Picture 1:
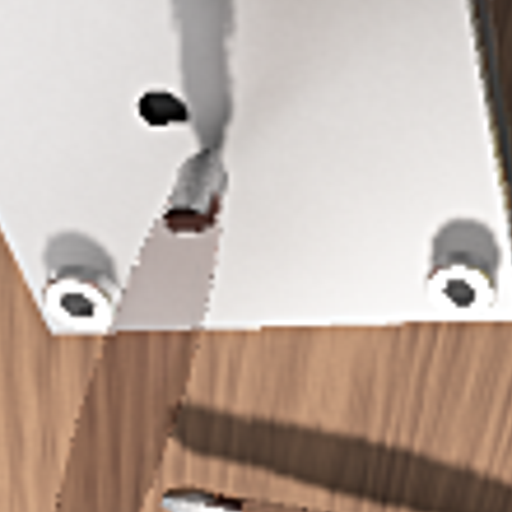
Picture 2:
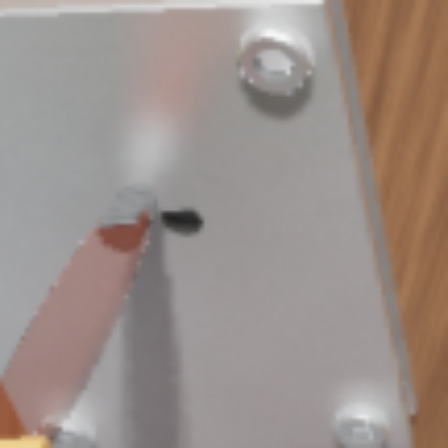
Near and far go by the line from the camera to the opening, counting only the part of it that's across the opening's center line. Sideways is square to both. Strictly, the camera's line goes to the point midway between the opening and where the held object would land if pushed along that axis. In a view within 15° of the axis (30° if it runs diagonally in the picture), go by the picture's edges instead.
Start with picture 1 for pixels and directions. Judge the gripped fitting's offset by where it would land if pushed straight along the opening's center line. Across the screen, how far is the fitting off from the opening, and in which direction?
5.0 mm to the right
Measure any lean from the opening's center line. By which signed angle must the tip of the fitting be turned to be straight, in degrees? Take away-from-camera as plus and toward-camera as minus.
+6°
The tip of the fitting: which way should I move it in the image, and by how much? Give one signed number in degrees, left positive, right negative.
-4°
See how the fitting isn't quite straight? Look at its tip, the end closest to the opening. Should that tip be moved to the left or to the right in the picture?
Right
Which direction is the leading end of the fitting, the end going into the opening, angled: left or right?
left
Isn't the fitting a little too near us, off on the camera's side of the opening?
No
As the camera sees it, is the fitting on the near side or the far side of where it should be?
the far side
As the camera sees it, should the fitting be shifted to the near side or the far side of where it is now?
the near side
